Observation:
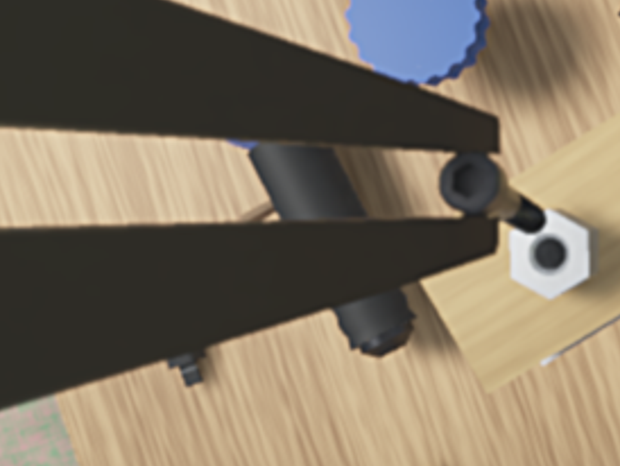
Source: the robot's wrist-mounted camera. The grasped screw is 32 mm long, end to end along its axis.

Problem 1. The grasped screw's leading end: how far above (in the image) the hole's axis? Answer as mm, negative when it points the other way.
6
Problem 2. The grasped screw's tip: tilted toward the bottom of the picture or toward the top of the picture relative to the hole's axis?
Down
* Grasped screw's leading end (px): (531, 219)
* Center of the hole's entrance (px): (549, 254)
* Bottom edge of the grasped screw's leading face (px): (531, 235)
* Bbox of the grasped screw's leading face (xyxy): [516, 204, 547, 235]
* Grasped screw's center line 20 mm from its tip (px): (495, 197)
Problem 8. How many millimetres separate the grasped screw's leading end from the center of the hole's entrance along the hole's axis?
Unclear when looking along the axis: roughly 0 to 18 mm. A side view would settle it.
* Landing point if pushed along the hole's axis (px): (549, 217)
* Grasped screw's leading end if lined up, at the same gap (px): (531, 259)
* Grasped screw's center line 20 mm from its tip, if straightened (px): (493, 224)
